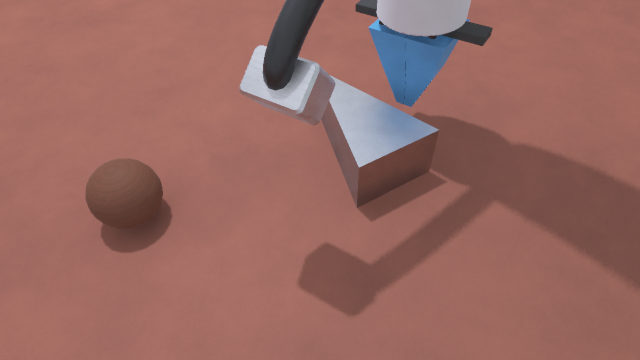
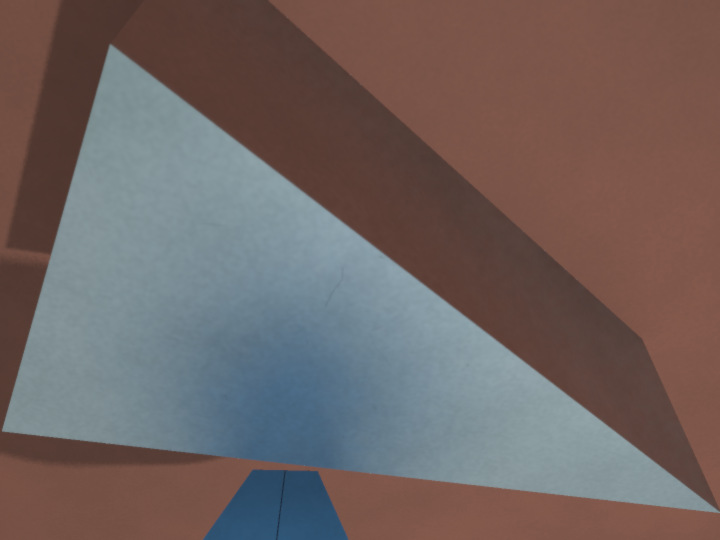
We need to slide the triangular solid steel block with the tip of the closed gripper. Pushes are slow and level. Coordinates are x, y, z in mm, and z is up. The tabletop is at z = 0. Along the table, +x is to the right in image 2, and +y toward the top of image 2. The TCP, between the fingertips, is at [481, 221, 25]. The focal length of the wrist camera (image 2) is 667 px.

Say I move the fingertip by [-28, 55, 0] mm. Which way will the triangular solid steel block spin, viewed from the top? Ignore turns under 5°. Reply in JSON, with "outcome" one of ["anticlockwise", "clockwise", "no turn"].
{"outcome": "clockwise"}
